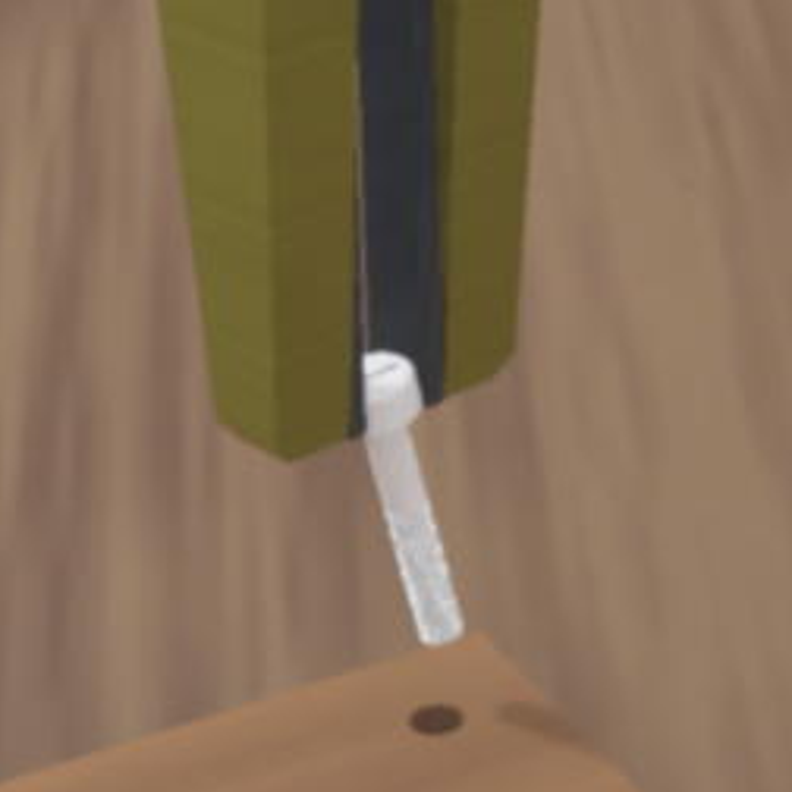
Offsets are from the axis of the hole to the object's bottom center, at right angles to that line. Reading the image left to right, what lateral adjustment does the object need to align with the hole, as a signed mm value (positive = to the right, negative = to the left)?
-0.9 mm
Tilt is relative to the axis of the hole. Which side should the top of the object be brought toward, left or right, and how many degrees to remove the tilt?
Right, 8.6°
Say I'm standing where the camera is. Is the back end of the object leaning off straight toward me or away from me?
Toward
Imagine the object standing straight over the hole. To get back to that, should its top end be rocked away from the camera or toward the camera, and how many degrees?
Away from the camera, 6.1 degrees.
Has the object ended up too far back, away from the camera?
Yes
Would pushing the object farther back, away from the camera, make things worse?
Yes
